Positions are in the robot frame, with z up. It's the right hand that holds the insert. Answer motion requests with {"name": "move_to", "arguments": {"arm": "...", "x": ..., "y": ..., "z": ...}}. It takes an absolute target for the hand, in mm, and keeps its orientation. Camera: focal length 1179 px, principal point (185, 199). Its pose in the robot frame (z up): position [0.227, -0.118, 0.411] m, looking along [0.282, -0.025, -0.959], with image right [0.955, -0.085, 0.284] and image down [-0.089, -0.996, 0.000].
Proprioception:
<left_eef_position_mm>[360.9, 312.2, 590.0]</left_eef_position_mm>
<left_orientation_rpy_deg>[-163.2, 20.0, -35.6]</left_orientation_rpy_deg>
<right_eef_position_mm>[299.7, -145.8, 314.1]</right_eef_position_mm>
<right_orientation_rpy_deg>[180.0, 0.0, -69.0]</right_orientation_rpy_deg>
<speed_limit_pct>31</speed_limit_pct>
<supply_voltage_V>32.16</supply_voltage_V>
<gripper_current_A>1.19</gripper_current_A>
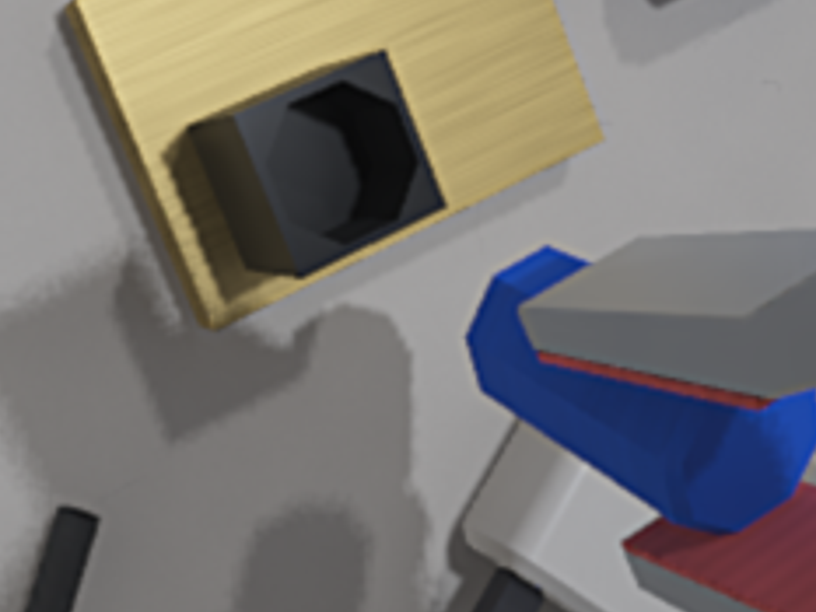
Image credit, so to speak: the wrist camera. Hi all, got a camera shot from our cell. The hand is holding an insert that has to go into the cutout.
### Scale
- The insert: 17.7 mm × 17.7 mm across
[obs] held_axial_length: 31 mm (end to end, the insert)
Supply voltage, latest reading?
32.16 V
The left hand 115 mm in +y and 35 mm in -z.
{"name": "move_to", "arguments": {"arm": "left", "x": 360.9, "y": 427.2, "z": 555.0}}
